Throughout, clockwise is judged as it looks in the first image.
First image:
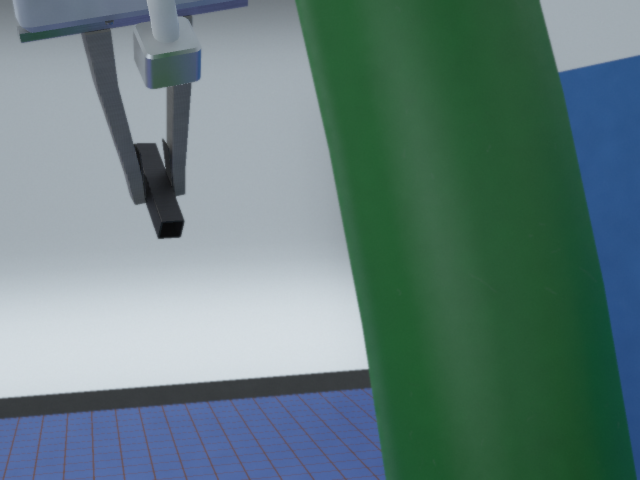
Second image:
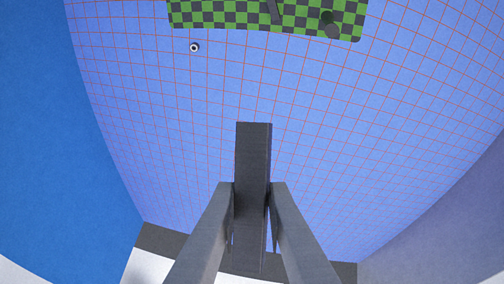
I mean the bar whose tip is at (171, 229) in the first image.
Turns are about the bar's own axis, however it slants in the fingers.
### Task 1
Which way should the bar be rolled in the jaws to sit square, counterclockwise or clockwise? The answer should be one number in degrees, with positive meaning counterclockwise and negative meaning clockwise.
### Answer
11
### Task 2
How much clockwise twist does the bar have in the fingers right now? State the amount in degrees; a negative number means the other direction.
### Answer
11
